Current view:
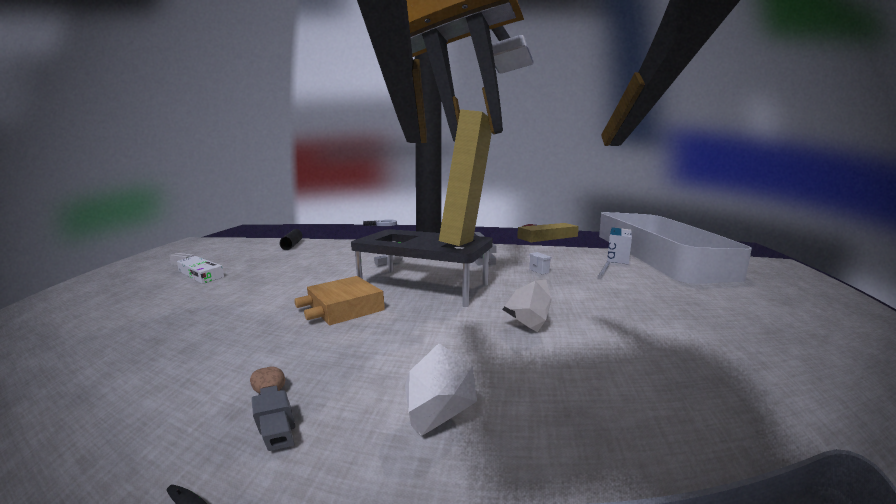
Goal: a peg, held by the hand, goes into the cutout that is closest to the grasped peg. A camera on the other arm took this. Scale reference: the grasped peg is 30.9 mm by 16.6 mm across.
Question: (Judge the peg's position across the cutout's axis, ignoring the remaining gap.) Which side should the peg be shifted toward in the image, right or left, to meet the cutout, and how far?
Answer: Right, 2.0 mm

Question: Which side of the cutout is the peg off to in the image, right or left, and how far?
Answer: Left, 2.0 mm

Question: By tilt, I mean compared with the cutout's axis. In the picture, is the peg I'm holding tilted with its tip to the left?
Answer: Yes

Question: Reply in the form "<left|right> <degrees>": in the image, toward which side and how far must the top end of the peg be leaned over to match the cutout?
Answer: left 9
